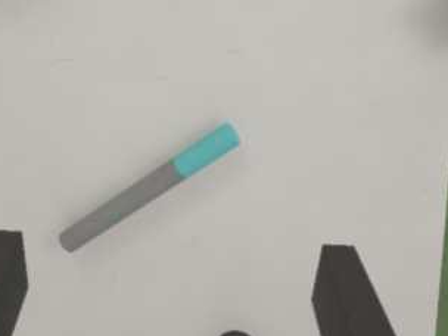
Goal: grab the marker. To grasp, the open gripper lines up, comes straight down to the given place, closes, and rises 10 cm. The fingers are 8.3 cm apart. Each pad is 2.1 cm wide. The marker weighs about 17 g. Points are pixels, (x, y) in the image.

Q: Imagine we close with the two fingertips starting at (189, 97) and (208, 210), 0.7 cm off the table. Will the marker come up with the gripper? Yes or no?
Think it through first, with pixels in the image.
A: Way in: clear.
The fingers overlap it by 0.9 cm from their tips.
Width at the pads: 2.8 cm
Once gripped, the pads press on it head-on.
Weight: about 17 g
Center of mass: (145, 190), 4.3 cm horizontally from the middle of where it's gripped
The pads can hold that.
Answer: Yes
